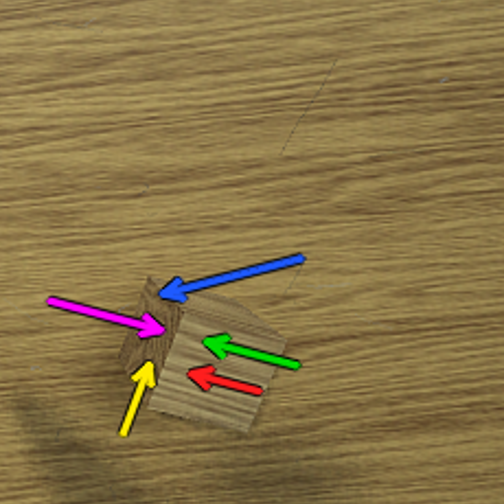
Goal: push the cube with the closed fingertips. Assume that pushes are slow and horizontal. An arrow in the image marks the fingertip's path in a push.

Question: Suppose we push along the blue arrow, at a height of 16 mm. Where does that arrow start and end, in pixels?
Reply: From [300, 258] to [163, 293]

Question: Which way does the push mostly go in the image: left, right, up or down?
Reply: left

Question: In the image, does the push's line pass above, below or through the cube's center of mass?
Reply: Above it

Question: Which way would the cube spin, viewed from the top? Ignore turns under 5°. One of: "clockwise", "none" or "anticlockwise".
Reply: anticlockwise
